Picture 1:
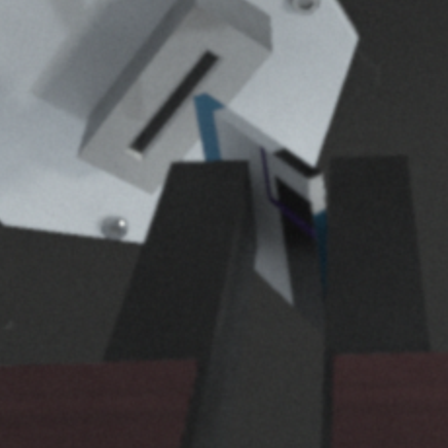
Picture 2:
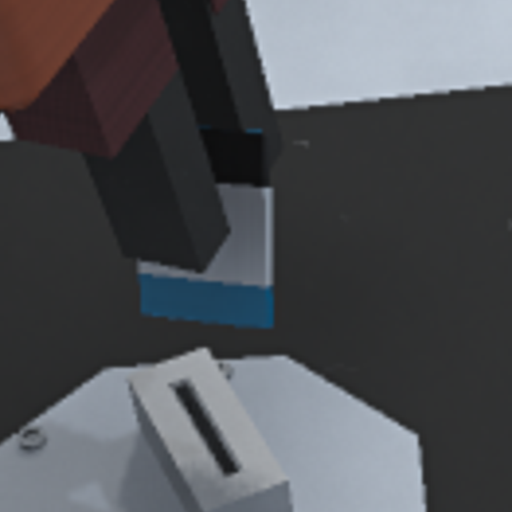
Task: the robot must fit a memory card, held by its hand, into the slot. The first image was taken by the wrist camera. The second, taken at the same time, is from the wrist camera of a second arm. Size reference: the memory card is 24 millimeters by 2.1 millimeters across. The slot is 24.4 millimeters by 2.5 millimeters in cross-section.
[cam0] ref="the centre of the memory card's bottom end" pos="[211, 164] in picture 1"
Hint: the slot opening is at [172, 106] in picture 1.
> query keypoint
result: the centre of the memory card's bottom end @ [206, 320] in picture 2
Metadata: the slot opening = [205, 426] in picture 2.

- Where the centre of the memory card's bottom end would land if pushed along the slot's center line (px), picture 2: [221, 397]
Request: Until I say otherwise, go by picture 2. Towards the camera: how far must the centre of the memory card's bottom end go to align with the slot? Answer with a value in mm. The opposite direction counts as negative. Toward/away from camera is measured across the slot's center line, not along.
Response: 6
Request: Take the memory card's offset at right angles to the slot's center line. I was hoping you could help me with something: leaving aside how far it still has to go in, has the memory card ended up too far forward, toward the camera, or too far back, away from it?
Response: back
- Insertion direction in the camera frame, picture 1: [-0.13, -0.52, 0.84]
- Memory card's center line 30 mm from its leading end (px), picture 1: [316, 252]
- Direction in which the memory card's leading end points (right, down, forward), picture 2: [-0.04, 0.94, 0.33]
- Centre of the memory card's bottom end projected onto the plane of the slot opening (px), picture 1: [215, 99]
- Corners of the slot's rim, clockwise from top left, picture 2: [172, 385], [186, 380], [238, 468], [225, 474]
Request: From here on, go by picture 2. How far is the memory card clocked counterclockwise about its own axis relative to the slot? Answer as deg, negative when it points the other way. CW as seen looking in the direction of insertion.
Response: 41
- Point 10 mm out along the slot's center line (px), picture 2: [196, 385]
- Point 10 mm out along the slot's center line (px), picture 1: [167, 140]
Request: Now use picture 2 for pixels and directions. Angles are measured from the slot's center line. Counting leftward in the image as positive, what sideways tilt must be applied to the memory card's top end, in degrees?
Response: 9°
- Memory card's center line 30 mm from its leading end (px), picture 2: [200, 140]
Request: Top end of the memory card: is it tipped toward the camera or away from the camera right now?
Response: away
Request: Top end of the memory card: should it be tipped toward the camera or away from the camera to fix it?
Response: toward
